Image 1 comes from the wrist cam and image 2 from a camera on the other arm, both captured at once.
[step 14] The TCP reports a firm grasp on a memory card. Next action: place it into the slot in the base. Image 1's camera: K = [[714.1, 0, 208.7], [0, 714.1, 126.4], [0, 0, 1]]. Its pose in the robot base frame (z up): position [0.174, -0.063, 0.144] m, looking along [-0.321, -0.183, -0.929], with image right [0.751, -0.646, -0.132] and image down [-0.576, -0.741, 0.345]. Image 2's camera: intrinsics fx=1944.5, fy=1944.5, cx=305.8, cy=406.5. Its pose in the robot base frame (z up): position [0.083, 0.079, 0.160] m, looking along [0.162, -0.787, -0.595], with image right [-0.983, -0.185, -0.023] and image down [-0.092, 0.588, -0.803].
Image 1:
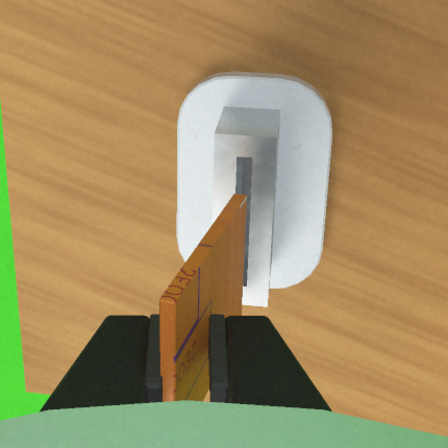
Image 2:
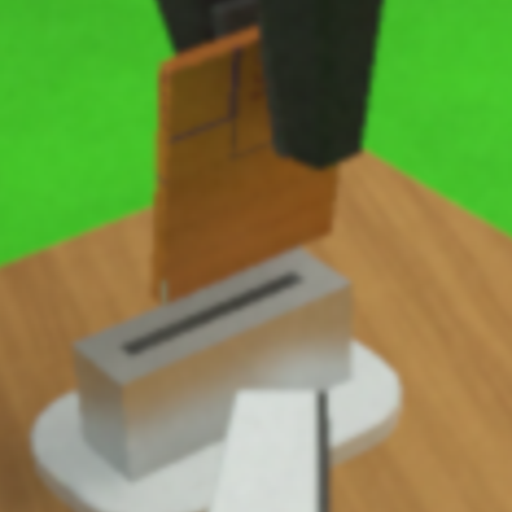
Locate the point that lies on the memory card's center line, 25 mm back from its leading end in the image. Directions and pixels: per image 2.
(257, 86)
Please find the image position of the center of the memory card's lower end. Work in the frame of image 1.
(238, 259)
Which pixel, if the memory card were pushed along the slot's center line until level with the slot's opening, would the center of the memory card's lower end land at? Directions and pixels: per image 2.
(244, 299)
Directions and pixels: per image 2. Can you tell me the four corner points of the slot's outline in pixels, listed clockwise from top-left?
(118, 346), (293, 271), (306, 280), (131, 356)
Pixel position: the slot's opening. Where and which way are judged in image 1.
(242, 223)
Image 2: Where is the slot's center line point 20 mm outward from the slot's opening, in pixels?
(205, 159)
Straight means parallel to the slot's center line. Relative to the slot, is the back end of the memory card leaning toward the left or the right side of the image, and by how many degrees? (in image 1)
Toward the left side, 10.8 degrees
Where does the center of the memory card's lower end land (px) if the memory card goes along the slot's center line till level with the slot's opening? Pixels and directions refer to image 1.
(240, 245)
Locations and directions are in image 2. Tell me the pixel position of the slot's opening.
(214, 312)
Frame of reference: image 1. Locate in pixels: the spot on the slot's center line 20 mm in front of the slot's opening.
(229, 289)
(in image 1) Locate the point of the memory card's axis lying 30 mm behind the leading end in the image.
(172, 373)
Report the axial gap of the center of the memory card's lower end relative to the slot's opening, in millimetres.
4.7 mm
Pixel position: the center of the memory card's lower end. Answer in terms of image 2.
(243, 265)
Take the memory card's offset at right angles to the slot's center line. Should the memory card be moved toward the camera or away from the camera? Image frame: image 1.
toward the camera
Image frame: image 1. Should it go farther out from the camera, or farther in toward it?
Farther in toward the camera, 4.2 mm.
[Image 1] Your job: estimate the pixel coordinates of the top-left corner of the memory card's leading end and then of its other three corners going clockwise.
(234, 192), (247, 194), (241, 322), (229, 320)
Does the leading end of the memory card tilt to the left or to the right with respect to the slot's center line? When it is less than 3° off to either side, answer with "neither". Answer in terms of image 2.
left
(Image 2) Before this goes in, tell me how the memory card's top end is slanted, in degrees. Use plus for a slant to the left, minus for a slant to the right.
-5.5°
